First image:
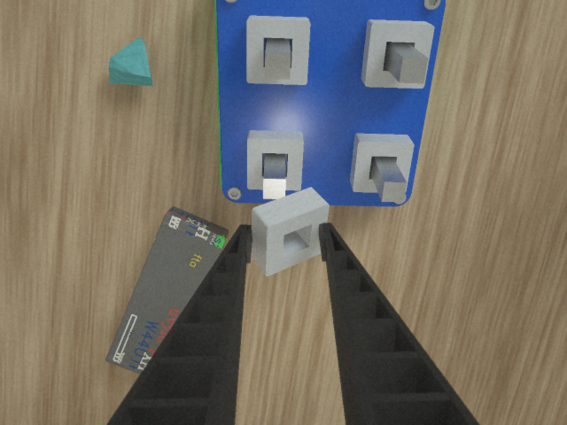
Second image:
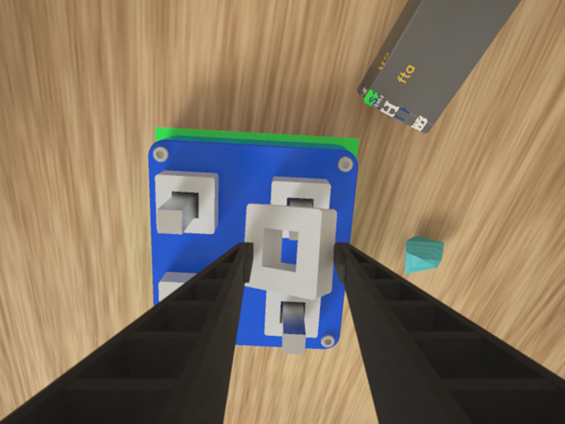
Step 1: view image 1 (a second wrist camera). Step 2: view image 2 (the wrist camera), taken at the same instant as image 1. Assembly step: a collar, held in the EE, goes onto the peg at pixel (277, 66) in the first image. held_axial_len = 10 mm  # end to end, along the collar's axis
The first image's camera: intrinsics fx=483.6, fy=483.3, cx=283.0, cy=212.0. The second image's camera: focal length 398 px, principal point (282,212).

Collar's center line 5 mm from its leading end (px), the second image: (288,248)
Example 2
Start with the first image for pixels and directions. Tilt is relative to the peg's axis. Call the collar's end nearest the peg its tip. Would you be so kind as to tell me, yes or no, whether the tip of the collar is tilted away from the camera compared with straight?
No
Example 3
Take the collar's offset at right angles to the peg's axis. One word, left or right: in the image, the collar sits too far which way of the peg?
right
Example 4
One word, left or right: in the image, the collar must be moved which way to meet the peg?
left
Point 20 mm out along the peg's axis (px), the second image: (295,382)
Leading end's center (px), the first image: (281,222)
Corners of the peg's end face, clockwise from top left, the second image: (283,333), (305,334), (304,354), (282,353)
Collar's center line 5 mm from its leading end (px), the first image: (289,232)
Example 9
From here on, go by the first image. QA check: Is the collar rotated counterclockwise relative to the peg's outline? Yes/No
Yes
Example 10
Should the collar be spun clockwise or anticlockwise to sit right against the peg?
clockwise
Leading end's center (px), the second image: (297,246)
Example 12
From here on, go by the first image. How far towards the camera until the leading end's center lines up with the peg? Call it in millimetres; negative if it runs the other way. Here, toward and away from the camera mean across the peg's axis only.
44.7
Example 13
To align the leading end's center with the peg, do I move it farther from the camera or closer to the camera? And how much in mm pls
Closer, 44.7 mm
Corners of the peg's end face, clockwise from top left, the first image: (265,52), (290,53), (289,79), (264,78)
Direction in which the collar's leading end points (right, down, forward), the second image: [0.51, 0.00, 0.86]
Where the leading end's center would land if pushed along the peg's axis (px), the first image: (280,193)
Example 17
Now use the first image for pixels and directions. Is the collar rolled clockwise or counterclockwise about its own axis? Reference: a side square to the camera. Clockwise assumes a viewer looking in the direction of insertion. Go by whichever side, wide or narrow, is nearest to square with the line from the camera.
Clockwise
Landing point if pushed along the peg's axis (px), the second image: (295,223)
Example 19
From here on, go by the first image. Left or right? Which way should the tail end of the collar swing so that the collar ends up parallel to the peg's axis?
Left
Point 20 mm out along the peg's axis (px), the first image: (277,81)
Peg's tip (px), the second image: (293,344)
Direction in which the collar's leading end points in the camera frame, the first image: [-0.52, -0.59, 0.62]
